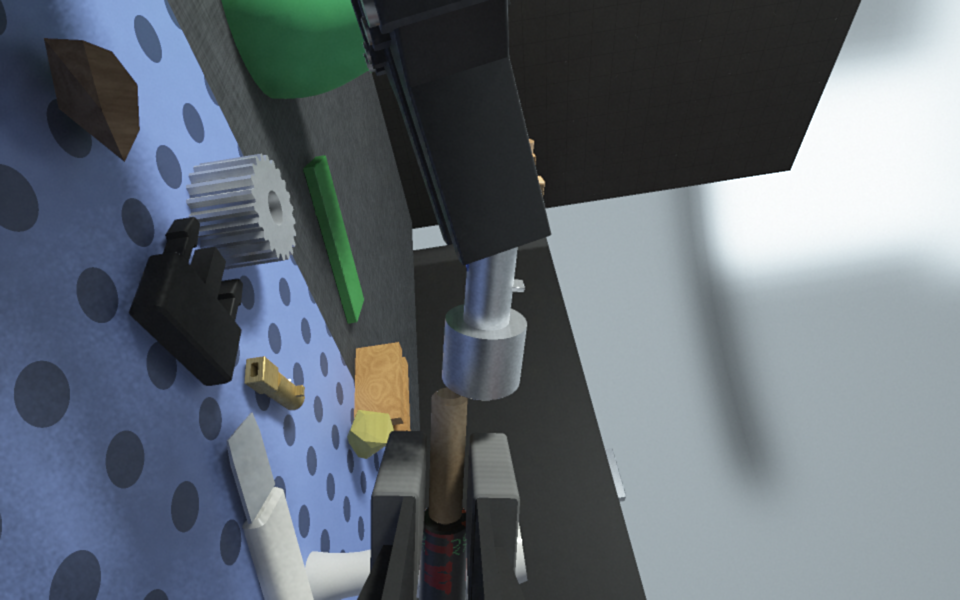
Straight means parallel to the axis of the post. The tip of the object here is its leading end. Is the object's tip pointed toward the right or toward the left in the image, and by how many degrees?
Toward the left, 2°
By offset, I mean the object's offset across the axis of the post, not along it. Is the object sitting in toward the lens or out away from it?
out
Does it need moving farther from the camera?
No.
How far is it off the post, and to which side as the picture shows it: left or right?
7.5 mm to the right
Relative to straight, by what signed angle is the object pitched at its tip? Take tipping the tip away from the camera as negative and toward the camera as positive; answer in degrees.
-8°
